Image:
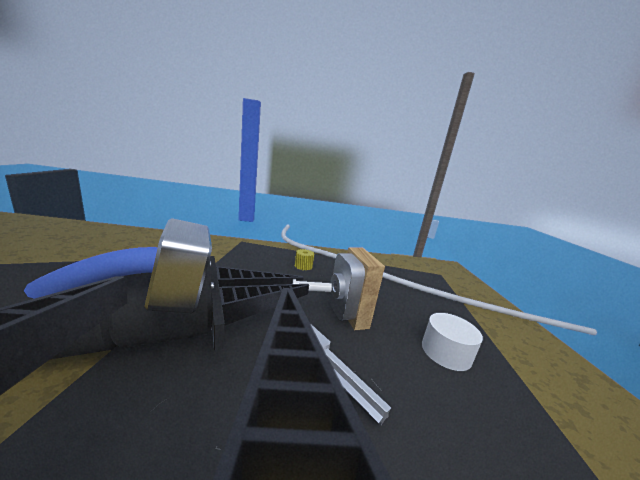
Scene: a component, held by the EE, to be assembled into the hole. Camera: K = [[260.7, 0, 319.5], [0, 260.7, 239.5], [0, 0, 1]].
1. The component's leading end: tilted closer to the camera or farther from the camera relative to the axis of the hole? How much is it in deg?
Unclear from this view: somewhere between 36.0 degrees closer and 6.0 degrees closer. A closer look or another angle would help.

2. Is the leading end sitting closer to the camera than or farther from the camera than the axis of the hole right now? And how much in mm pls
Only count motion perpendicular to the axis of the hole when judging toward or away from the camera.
Hard to tell from this view: probably between 12.0 mm closer and 1.0 mm closer. A closer look or another angle would help.

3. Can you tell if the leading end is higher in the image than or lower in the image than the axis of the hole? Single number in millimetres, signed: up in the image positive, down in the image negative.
-1.3
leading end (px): [330, 287]
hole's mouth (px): [334, 286]
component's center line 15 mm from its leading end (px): [314, 286]
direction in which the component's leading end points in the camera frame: [0.98, 0.09, 0.15]
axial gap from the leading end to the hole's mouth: 5.1 mm
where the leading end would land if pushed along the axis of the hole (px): [336, 287]
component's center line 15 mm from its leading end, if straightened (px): [314, 288]
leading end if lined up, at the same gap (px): [329, 286]
